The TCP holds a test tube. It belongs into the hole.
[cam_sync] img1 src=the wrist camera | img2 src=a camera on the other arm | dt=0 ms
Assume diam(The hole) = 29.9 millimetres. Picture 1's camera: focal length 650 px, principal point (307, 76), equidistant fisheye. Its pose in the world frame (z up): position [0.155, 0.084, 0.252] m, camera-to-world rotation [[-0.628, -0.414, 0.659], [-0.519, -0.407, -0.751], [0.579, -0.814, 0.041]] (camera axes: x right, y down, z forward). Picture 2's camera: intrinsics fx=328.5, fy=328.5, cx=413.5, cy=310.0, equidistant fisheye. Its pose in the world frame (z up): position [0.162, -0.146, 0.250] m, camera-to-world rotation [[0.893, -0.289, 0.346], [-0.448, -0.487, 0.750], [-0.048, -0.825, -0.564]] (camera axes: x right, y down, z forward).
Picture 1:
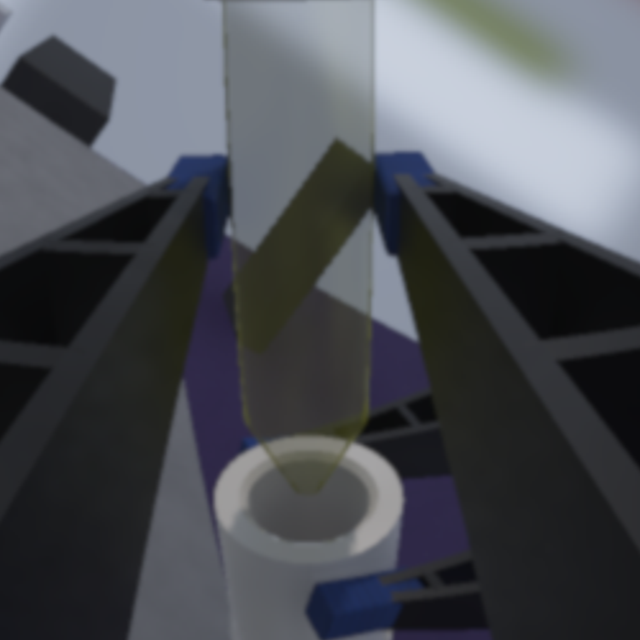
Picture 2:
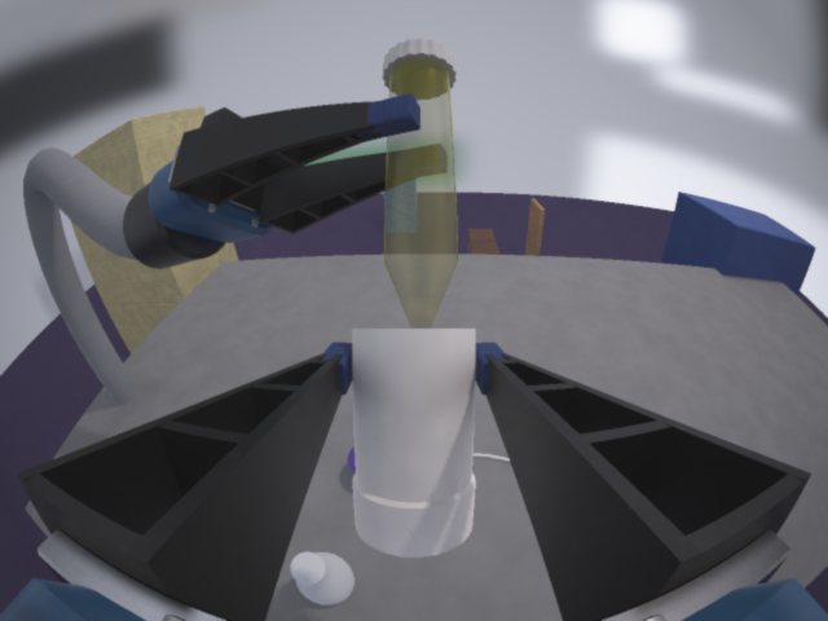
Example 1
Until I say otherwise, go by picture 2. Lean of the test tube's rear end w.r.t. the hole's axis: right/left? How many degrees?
0°
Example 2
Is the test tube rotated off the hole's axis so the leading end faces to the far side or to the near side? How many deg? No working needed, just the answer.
0°
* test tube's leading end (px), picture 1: (307, 485)
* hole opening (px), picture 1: (308, 493)
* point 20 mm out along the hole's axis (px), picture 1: (307, 435)
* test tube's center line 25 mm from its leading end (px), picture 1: (305, 411)
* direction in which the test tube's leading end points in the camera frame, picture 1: [0.01, 0.99, 0.16]
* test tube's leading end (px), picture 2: (421, 328)
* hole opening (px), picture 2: (413, 329)
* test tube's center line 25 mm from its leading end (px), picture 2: (421, 261)
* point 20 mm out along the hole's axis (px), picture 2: (413, 275)
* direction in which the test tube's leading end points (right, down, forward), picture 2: [0.00, 1.00, -0.06]
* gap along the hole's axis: 0.2 mm
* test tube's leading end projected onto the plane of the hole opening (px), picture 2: (421, 329)
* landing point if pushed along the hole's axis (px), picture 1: (307, 486)
